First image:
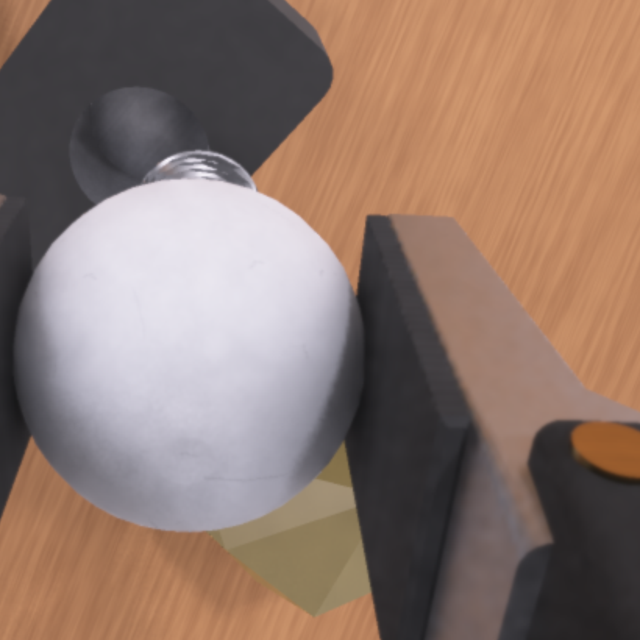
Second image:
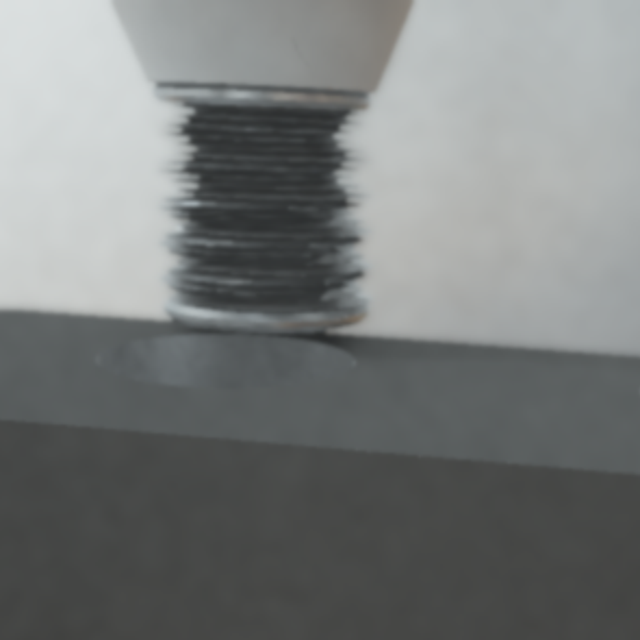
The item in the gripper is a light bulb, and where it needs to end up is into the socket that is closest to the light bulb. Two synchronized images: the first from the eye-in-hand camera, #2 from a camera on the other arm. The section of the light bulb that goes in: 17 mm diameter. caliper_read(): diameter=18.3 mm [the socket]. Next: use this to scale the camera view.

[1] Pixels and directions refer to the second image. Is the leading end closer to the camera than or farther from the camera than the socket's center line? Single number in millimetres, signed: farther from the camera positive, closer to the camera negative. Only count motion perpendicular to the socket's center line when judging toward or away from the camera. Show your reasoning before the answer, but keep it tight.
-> The second image: leading end at (268, 316), socket at (228, 358)
The first image: leading end at (199, 208), socket at (140, 156)
Let g be the gap along the axis, d the offset away from the second image's camera, and s the offset to the right in the second image
s ≈ 3.1 mm
In the second image it looks 3.3 mm out along the axis: 0.98 g + 0.21 d = 3.3
In the first image it looks 9.5 mm across the axis (right is positive): 1.0 d - 0.04 s = 9.5
Solving: g = 1.3 mm, d = 9.6 mm
So: 9.6
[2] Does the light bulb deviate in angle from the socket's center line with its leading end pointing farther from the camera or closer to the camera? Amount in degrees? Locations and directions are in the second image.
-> Closer, 1°
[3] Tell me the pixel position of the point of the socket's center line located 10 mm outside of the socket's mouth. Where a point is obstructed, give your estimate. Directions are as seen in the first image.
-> (131, 183)
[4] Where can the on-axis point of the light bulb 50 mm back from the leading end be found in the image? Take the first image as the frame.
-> (187, 438)
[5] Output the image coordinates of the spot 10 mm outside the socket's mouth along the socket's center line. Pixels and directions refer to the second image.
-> (224, 215)
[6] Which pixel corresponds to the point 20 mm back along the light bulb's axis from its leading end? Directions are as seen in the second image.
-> (262, 44)
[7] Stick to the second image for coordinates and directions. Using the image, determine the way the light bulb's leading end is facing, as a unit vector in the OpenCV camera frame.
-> [-0.04, 0.94, 0.34]
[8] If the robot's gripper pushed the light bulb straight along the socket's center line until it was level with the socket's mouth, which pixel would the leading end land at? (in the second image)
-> (268, 333)
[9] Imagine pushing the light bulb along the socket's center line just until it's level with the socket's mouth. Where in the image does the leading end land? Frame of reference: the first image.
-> (199, 204)
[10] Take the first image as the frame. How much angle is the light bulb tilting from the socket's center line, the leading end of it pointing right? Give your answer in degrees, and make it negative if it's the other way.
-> -1
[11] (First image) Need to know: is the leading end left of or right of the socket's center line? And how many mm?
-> Right, 9.0 mm
